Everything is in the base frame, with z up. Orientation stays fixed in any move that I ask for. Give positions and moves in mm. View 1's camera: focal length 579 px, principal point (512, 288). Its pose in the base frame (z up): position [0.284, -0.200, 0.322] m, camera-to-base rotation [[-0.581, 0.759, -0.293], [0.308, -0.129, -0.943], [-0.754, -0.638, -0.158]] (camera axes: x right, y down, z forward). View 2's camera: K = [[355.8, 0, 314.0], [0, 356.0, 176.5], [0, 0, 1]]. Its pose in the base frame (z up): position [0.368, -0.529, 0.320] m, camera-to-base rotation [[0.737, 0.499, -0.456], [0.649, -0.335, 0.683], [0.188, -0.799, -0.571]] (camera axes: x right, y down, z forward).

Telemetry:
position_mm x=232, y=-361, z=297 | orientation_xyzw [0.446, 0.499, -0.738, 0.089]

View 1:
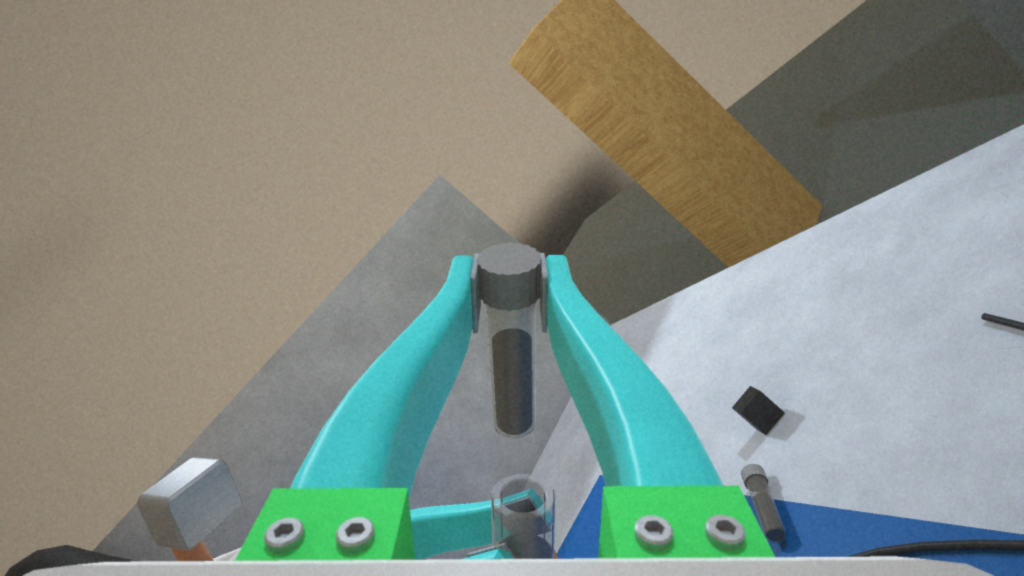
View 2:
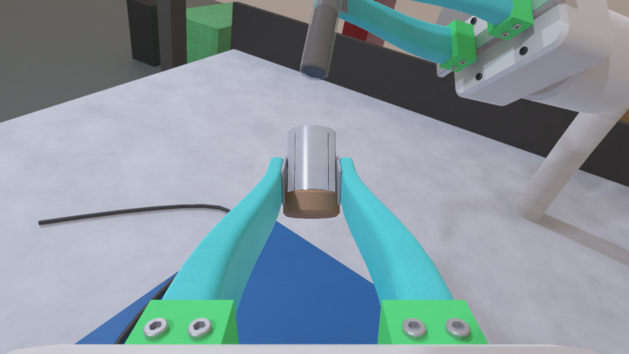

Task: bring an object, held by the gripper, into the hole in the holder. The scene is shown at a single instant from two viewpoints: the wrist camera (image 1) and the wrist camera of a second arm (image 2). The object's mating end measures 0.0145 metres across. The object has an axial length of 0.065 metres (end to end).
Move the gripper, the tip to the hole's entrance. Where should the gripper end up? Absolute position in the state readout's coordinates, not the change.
x=248, y=-375, z=275
